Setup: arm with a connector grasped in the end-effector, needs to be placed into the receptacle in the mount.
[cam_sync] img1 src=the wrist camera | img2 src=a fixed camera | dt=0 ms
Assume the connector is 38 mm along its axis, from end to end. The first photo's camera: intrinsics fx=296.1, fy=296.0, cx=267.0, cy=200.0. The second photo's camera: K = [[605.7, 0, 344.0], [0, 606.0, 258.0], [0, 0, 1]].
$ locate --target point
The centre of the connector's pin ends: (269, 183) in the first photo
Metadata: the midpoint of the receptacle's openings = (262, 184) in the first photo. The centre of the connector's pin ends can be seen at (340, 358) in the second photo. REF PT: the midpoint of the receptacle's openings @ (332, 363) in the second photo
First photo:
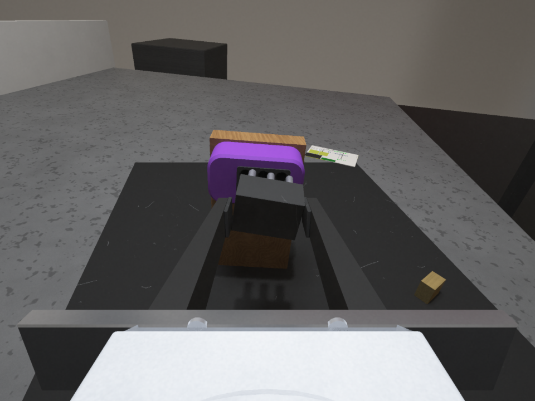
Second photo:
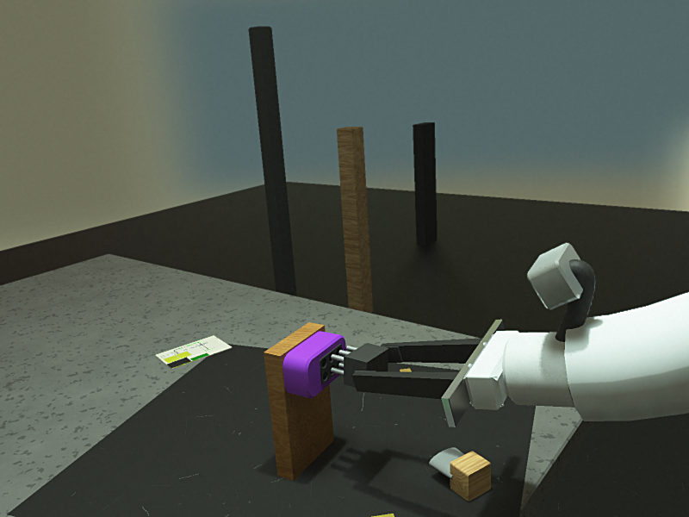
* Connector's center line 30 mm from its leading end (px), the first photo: (267, 210)
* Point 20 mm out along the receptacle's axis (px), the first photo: (262, 199)
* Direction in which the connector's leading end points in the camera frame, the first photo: [0.04, -0.56, 0.83]
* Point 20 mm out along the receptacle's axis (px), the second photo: (352, 368)
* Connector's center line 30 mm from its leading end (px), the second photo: (369, 366)
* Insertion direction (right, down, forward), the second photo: [-0.86, -0.10, 0.50]
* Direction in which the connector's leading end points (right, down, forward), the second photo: [-0.84, -0.14, 0.53]
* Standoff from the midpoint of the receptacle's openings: 5.8 mm
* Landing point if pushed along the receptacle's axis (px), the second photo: (334, 357)
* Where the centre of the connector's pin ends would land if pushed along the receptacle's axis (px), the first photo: (269, 179)

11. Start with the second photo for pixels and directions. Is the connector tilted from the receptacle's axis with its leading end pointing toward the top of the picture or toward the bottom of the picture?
Up

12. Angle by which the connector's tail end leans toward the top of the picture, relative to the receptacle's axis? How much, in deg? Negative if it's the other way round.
-3

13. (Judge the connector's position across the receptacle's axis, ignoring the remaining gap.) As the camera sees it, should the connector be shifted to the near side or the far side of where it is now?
the near side

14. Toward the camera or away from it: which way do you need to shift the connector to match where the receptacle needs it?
Toward

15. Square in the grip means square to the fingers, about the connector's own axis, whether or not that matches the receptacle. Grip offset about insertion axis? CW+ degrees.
+10°

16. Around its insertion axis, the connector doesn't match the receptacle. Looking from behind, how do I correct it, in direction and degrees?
Counter-clockwise by 5°

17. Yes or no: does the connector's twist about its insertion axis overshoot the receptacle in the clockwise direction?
Yes

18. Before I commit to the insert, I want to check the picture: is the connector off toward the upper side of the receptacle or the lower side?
It's off toward the upper side in the picture.

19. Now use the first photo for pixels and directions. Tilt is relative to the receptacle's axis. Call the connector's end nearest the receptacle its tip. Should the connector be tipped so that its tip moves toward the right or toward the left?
Its tip should move toward the left.

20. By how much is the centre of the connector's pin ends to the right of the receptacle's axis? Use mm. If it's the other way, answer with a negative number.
+4.4
